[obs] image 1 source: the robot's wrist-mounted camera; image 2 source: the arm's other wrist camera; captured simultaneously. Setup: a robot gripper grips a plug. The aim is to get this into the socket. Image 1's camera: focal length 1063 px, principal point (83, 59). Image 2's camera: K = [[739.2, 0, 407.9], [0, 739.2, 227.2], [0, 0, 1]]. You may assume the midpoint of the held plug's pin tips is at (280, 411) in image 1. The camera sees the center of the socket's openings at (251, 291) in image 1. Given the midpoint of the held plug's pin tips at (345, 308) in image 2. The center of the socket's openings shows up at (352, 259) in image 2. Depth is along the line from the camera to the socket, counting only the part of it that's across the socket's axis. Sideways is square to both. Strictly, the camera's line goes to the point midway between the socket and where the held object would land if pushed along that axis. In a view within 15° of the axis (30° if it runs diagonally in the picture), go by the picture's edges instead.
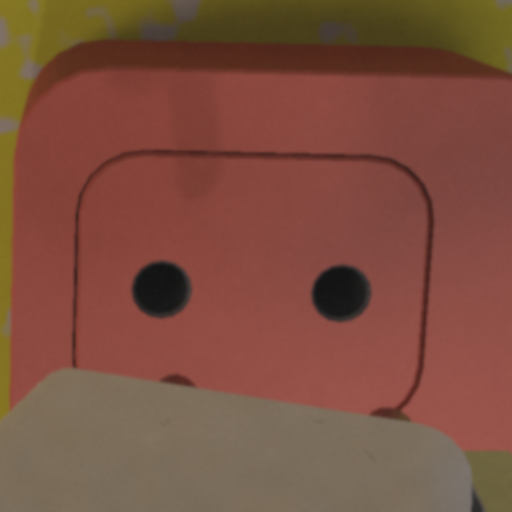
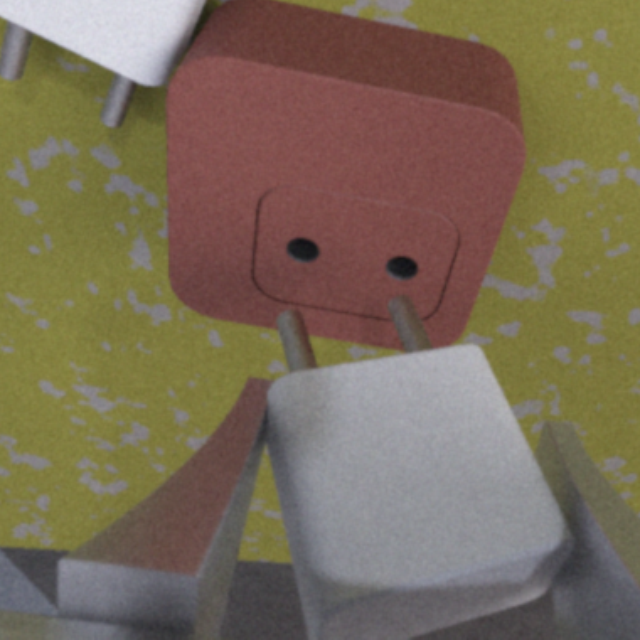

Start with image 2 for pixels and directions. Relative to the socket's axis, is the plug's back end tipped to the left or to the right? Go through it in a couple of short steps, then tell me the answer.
Tip at (345, 308)
30 mm back along its center line: (400, 468)
If it were straight, that would be at (319, 468)
The difference has a component of 81.3 px to the right
At about 7.26 px/mm, that's 81.3 / 7.26 = 11.2 mm
Its back end leans asin(11.2 / 30) = 22° that way, so its tip points to the left
Final answer: right
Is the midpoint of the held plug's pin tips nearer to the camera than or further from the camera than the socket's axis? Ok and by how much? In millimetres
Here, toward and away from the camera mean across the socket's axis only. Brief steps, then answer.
Image 2: tip at (345, 308), socket at (352, 259)
Image 1: tip at (280, 411), socket at (251, 291)
Let g be the gap along the axis, d the offset away from image 2's camera, and s the offset to the right in image 2
s ≈ 0.1 mm
In image 2 it looks 8.3 mm out along the axis: 0.68 g + 0.73 d = 8.3
In image 1 it looks 10.6 mm out along the axis: 0.38 g - 0.84 d - 0.39 s = 10.6
Solving: g = 17.4 mm, d = -4.8 mm
Final answer: 4.8 mm nearer
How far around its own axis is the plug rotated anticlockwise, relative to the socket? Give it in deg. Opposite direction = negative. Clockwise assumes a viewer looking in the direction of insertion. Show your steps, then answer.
Across its tip, its midline runs from (276, 318) to (410, 300)
Matched to the socket, that would run from (276, 316) to (409, 301)
So it's rolled about 2° anticlockwise
Final answer: 2
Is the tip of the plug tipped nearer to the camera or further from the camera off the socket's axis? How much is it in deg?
1° nearer
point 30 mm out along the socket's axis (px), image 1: (314, 427)
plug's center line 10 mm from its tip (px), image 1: (256, 462)
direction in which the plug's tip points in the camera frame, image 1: [0.37, -0.11, 0.92]
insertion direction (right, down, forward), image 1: [-0.01, -0.14, 0.99]
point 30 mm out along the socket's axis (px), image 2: (331, 386)
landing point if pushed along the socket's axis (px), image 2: (356, 240)
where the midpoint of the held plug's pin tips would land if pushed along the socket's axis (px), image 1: (249, 334)
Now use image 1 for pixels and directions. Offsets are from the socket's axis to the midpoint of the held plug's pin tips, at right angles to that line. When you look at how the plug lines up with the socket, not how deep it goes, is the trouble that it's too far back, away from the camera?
Yes
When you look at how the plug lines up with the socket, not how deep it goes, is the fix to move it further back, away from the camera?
No
